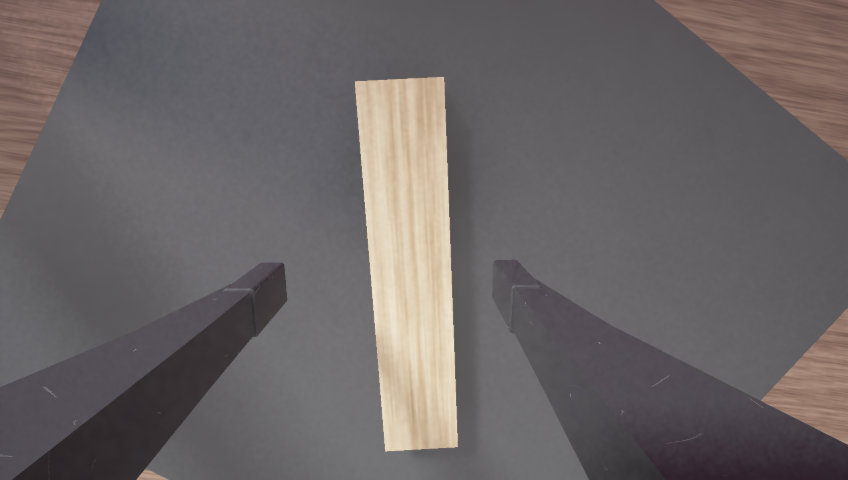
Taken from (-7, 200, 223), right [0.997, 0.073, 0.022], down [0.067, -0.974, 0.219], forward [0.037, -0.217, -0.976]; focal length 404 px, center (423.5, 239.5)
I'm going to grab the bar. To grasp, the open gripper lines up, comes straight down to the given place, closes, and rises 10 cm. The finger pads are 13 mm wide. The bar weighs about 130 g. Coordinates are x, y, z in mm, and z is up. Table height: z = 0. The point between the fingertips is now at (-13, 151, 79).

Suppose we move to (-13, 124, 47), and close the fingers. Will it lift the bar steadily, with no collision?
No.
